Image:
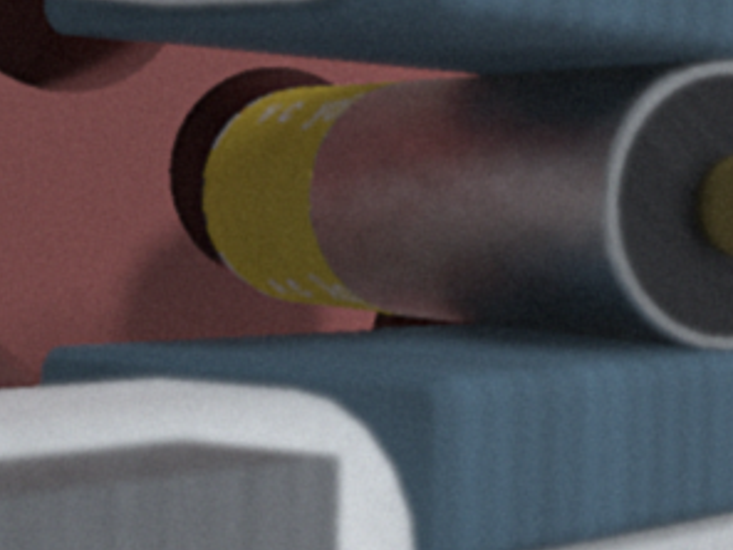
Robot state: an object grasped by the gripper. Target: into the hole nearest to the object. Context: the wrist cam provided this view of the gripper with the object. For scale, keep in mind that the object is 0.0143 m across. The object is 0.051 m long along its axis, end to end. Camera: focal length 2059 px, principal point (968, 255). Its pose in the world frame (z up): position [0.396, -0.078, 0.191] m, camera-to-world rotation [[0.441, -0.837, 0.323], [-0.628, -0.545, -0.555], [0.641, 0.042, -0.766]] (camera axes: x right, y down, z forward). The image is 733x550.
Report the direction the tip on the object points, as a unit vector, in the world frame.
[-0.02, 0.01, -1.00]
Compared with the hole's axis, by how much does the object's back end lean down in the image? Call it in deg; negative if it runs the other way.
-1
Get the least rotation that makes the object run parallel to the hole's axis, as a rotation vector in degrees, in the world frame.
[-1, -1, 0]
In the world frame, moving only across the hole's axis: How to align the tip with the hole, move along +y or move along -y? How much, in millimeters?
-y, 1.4 mm
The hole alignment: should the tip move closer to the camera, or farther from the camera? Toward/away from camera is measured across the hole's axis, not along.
farther
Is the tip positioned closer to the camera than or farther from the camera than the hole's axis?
closer
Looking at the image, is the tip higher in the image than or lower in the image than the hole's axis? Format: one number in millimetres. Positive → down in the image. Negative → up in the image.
1.4
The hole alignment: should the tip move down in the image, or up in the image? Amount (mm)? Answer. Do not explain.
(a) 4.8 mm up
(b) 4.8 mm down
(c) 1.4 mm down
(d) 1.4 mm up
d
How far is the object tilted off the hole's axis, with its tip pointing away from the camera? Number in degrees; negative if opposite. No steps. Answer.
-1
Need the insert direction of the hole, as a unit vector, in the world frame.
[0.00, 0.00, -1.00]
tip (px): (307, 195)
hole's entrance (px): (278, 174)
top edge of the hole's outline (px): (282, 66)
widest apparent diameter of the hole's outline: 217 px
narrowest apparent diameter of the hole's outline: 211 px
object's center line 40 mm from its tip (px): (624, 203)
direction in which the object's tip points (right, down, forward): [-0.66, -0.03, 0.75]
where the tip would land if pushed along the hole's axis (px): (243, 192)
